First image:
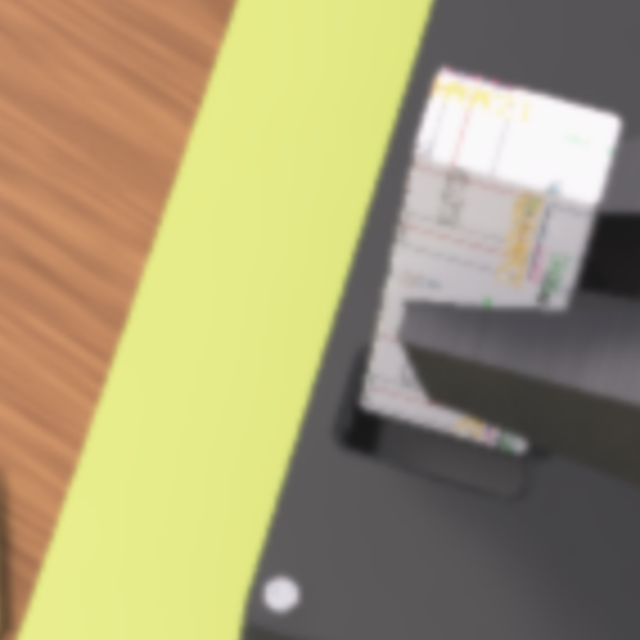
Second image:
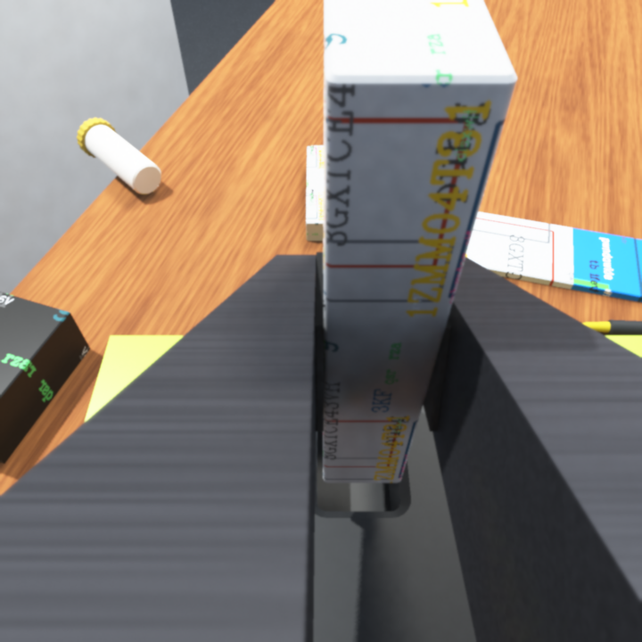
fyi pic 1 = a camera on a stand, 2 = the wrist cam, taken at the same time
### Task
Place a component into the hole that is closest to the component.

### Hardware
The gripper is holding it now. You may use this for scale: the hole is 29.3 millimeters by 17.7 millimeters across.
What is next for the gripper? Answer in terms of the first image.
It's lined up and straight, so guide it straight in.
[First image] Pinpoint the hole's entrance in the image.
[443, 420]
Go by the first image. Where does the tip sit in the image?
[453, 391]
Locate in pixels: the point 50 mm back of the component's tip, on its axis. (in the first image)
[493, 237]
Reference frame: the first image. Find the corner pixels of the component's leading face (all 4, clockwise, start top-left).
[386, 331], [543, 377], [522, 452], [364, 405]
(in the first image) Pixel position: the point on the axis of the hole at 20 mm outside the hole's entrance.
[457, 363]
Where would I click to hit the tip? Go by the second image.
[359, 421]
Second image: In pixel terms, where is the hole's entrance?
[356, 442]
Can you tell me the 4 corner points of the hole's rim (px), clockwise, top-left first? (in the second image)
[316, 385], [391, 385], [402, 508], [316, 508]
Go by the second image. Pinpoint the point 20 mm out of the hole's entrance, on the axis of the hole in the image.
[361, 395]
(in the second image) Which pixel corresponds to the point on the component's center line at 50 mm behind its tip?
[379, 242]
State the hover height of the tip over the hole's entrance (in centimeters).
1.07 cm
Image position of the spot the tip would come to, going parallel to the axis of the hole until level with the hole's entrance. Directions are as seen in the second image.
[356, 444]
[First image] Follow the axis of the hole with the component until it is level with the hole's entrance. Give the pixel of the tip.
[446, 421]
